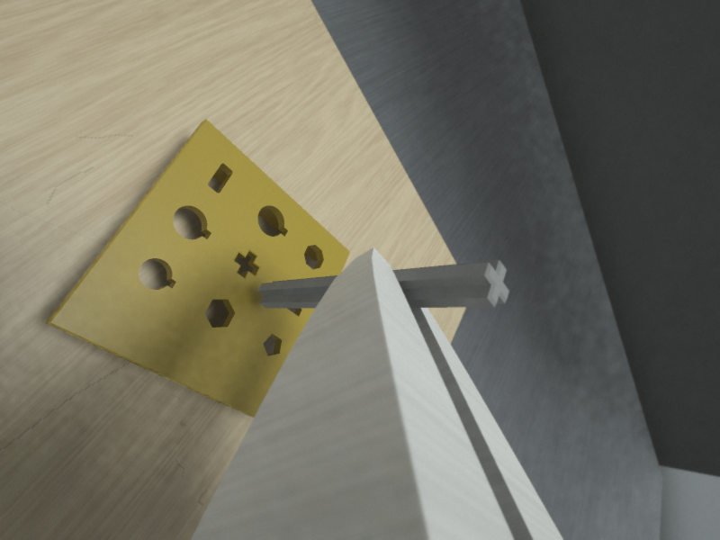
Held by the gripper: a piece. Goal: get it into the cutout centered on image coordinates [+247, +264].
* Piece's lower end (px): (268, 294)
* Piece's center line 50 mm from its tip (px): (369, 289)
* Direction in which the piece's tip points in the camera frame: [-0.69, 0.07, 0.72]
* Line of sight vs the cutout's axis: 31°
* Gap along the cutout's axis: 7.0 mm
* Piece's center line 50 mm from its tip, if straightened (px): (374, 283)
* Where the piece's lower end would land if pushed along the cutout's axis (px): (257, 295)

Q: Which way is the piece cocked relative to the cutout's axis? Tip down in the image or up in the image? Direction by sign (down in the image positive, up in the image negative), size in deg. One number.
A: -1

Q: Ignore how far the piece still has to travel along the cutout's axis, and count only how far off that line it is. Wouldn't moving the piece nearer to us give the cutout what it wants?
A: Yes

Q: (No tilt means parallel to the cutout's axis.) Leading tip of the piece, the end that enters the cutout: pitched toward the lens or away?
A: Away

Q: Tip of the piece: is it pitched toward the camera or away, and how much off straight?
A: Away, 3°

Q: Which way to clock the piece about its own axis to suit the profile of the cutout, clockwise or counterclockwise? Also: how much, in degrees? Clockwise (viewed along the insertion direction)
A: Counterclockwise, 4°
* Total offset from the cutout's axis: 12.1 mm
